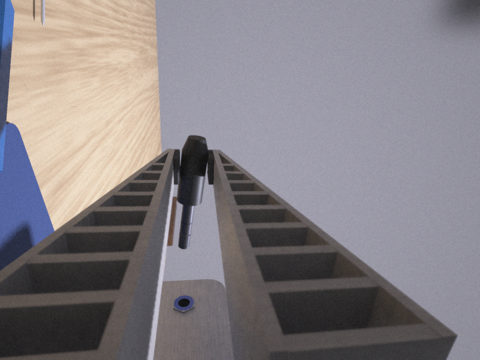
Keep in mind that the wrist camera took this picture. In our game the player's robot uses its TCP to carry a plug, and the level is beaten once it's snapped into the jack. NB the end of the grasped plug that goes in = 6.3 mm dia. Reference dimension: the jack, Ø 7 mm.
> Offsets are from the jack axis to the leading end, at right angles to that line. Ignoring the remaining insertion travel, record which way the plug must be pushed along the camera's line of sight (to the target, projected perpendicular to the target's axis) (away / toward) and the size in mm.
Toward, 4 mm
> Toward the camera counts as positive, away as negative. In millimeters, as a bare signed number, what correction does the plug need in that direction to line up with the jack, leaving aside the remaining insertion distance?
4
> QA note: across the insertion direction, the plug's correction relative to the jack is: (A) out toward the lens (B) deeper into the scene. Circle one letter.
A
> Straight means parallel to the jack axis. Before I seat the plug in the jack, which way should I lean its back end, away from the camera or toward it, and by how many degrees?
Away from the camera, by 2 degrees.
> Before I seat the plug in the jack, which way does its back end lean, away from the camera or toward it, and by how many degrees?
Toward the camera, by 2 degrees.
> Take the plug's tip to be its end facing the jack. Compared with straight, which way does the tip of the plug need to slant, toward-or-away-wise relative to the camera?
Toward the camera
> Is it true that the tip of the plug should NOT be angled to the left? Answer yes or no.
yes
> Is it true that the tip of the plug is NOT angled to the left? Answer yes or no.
no
